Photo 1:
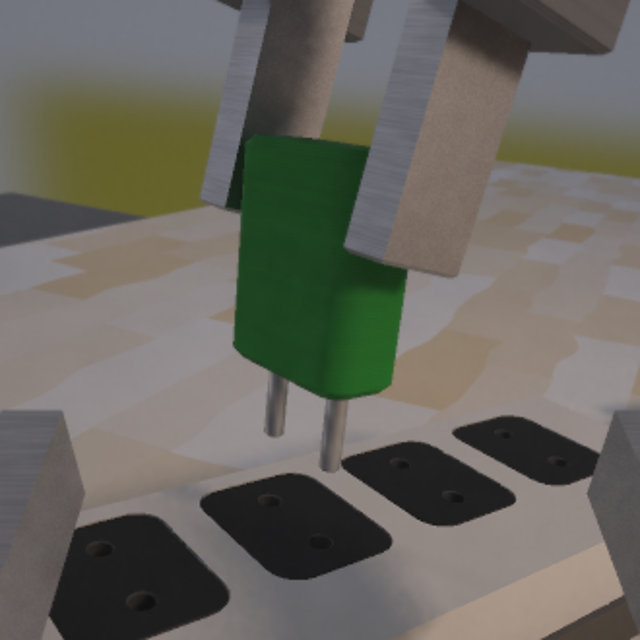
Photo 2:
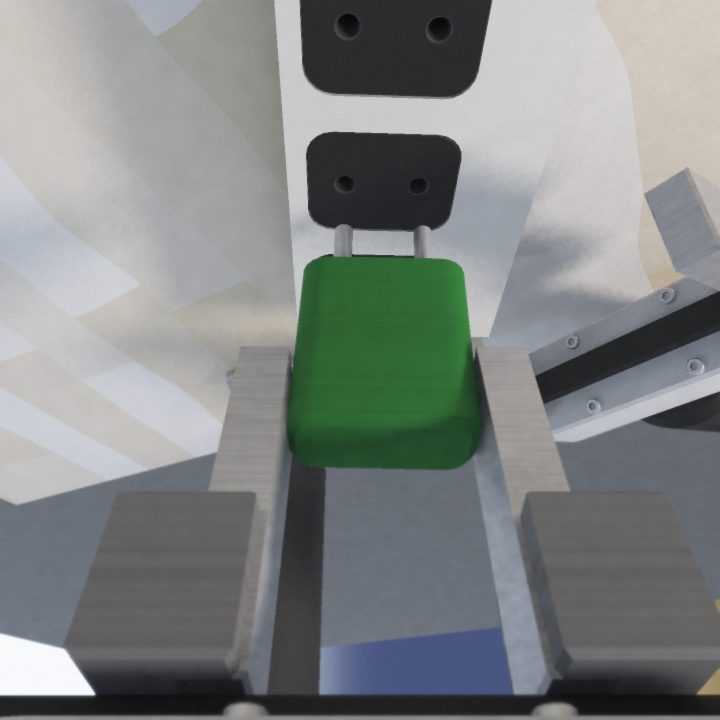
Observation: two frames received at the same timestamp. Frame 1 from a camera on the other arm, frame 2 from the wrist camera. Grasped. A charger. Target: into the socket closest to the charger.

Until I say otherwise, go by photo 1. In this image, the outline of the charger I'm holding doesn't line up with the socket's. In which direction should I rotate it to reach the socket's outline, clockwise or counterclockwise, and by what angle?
Clockwise, 2°.
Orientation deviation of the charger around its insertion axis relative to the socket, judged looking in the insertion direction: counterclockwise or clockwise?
counterclockwise
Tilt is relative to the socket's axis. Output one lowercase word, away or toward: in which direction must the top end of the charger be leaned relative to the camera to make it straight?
toward
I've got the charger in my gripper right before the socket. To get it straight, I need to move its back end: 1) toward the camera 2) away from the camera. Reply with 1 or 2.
1
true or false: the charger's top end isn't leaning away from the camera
false
